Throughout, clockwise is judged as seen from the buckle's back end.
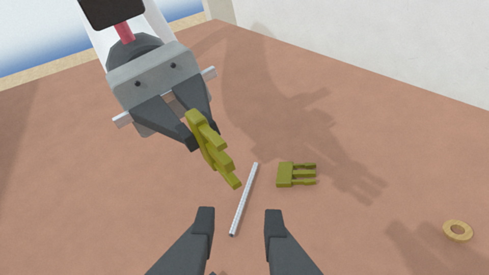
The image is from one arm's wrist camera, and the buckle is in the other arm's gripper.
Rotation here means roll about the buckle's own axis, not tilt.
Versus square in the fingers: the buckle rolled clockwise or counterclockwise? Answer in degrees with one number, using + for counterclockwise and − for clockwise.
3
